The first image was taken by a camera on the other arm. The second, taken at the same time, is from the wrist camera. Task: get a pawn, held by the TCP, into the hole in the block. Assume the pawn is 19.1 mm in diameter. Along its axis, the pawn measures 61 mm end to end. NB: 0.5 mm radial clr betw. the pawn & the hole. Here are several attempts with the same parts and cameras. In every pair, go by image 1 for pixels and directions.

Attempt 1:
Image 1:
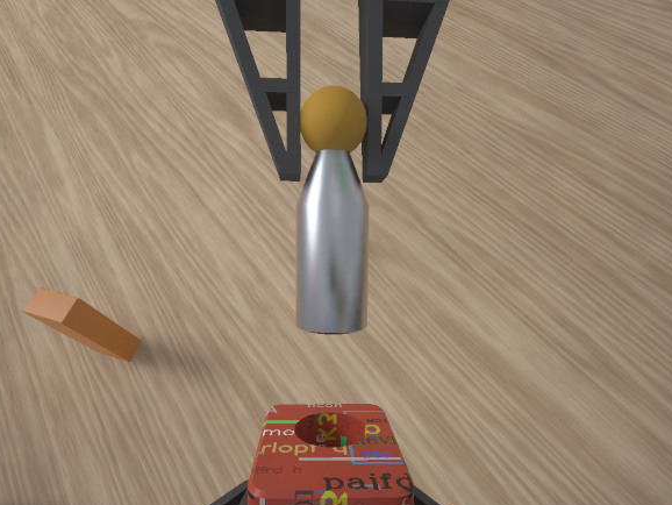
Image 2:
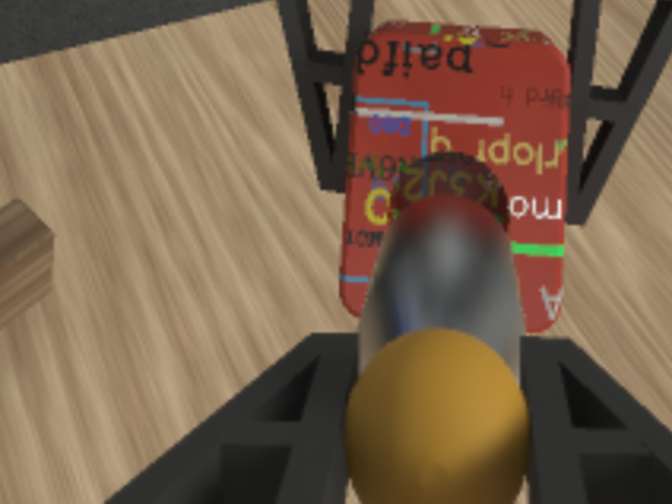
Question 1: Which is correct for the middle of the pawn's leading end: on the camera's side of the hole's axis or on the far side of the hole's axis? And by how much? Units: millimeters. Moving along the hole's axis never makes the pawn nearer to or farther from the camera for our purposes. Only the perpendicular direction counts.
0.0 mm
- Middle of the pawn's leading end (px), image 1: (331, 326)
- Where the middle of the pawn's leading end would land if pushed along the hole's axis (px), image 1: (330, 428)
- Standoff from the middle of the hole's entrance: 28.7 mm

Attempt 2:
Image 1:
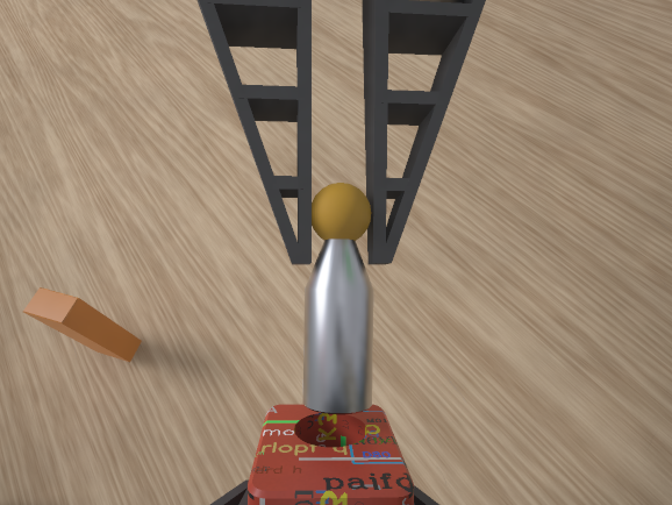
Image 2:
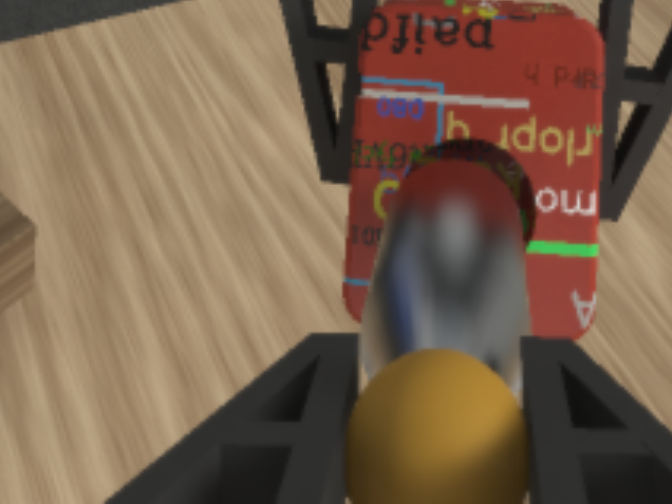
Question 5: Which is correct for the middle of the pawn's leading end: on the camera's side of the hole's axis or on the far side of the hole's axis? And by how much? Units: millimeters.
Far side, 1.0 mm
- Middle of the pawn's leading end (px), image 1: (337, 404)
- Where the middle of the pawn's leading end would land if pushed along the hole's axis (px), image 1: (337, 426)
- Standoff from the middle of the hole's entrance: 6.6 mm

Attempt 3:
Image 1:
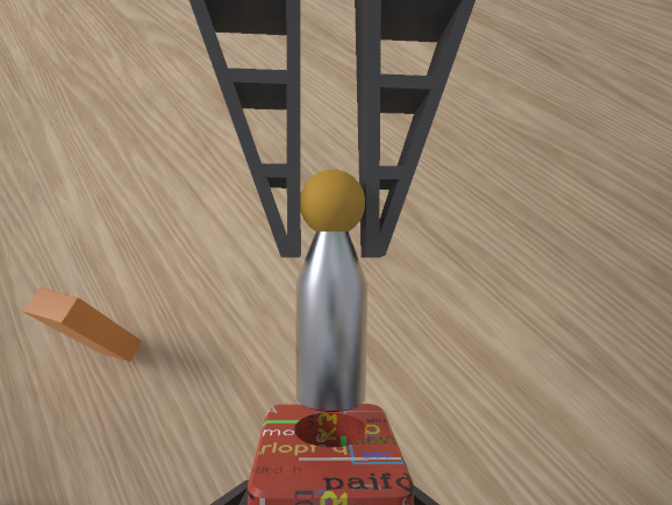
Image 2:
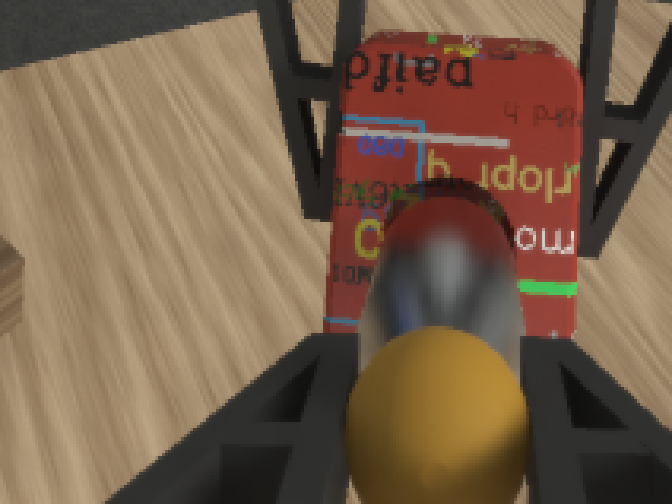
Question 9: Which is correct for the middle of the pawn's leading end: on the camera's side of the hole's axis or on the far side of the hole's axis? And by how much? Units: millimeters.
Far side, 0.4 mm
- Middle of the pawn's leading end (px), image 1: (330, 397)
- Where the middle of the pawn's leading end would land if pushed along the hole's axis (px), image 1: (330, 427)
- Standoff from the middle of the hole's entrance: 8.6 mm

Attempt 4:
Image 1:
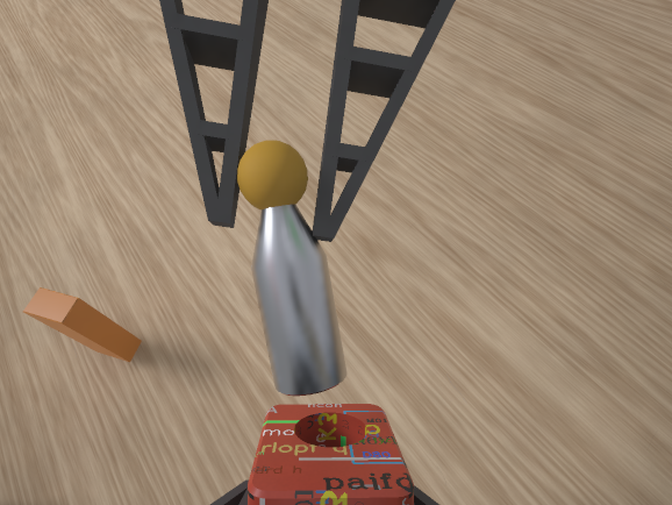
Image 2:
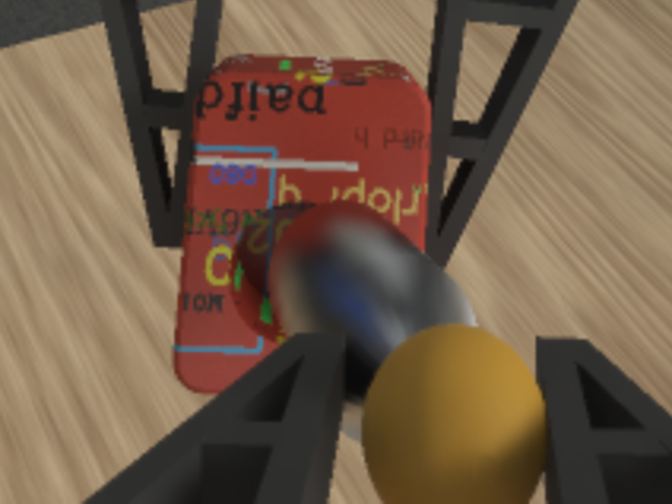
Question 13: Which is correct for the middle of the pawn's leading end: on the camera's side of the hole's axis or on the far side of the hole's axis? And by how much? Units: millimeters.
Camera's side, 4.3 mm
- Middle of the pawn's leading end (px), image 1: (311, 380)
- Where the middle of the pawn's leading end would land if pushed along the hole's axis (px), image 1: (311, 436)
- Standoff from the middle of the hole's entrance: 15.2 mm
